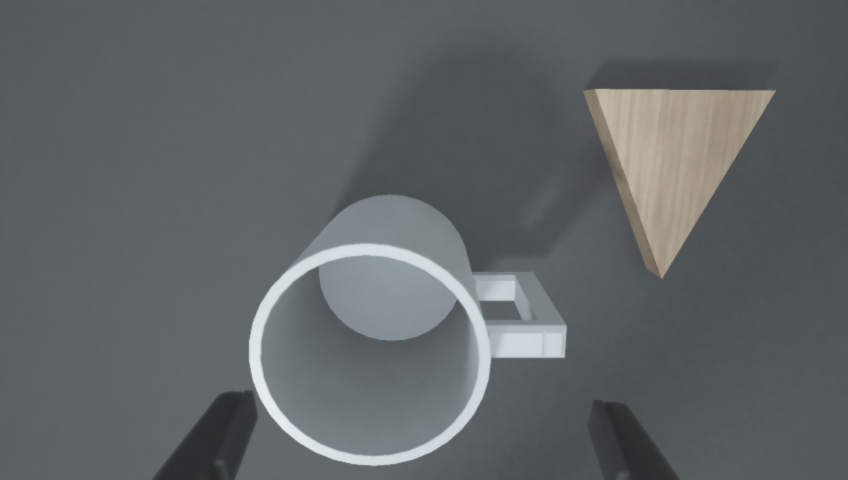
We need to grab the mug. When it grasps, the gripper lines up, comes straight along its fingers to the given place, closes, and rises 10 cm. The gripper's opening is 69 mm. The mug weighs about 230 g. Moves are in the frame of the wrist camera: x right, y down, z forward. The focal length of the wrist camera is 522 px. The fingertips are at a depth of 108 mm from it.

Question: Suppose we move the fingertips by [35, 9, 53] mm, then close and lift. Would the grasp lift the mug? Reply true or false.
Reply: false

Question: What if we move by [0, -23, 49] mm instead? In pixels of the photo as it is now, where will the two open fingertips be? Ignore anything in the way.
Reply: [308, 276] and [538, 282]

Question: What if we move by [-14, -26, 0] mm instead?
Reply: [187, 275] and [520, 284]

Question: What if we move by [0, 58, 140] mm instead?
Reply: [350, 433] and [496, 437]
